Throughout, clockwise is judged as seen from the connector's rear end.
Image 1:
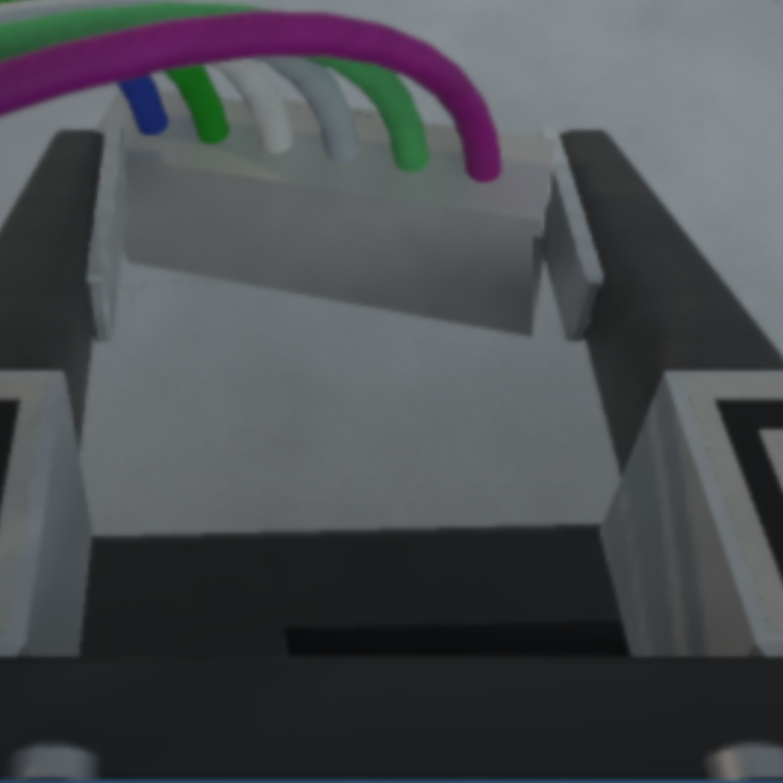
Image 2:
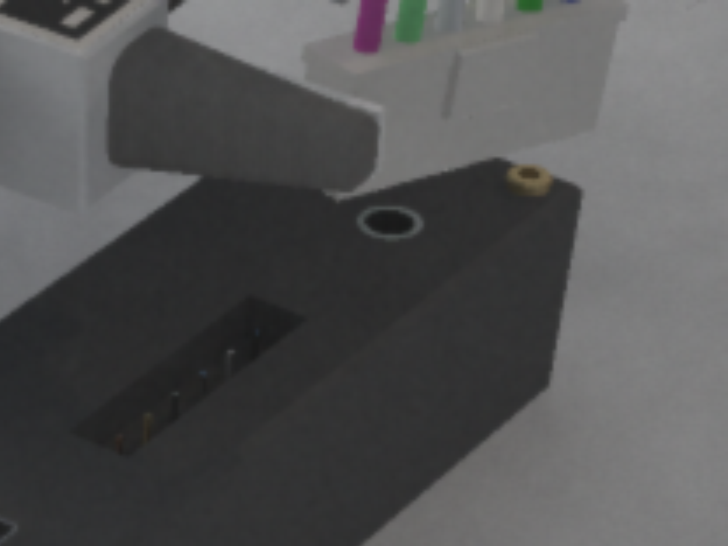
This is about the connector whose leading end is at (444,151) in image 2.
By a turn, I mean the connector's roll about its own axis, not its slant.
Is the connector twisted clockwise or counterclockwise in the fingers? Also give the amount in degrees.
clockwise, 19°
